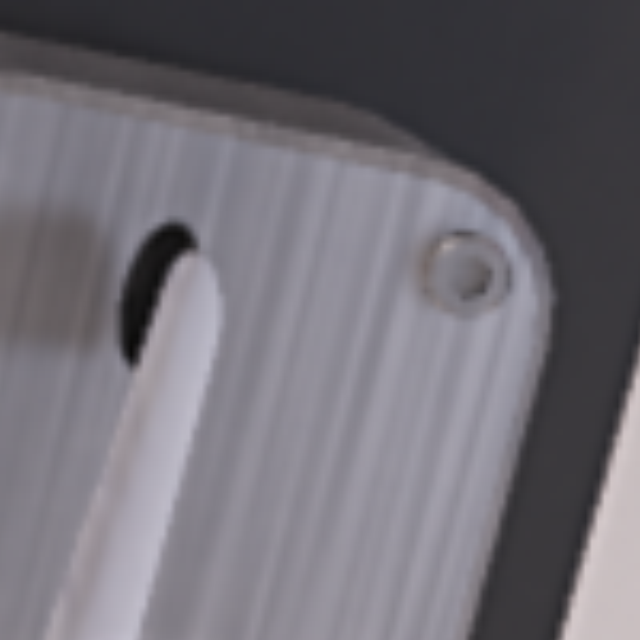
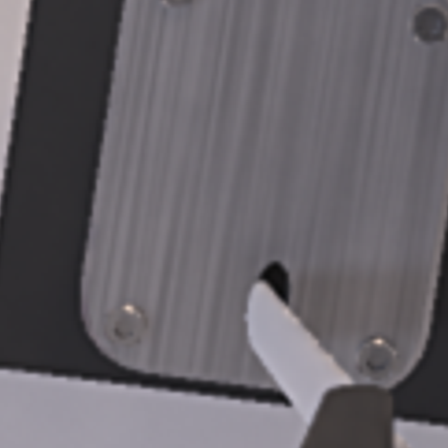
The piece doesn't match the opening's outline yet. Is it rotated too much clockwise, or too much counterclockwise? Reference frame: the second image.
It's rotated too much counterclockwise.
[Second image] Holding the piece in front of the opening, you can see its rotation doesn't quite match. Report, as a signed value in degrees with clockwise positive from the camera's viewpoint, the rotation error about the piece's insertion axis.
-9 degrees
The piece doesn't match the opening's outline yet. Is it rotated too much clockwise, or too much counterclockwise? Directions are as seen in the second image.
It's rotated too much counterclockwise.
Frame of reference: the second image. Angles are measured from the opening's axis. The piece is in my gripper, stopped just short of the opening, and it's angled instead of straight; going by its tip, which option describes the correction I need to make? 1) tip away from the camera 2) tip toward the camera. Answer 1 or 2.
2
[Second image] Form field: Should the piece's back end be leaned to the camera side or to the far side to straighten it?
The back end should be leaned 9° to the far side.
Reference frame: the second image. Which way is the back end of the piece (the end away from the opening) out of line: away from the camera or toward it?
Toward it
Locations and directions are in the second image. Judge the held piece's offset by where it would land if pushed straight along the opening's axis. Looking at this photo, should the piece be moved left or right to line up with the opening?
It should be moved right.
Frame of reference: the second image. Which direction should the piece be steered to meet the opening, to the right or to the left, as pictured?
It should be steered to the right.
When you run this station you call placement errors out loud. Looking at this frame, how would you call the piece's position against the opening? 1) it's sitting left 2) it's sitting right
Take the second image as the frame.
1
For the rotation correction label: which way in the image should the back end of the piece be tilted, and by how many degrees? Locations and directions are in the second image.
Left, 11°
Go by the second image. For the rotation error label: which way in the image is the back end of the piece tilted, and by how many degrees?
Right, 11°
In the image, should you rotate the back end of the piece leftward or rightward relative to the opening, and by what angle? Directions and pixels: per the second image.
Leftward, 11°
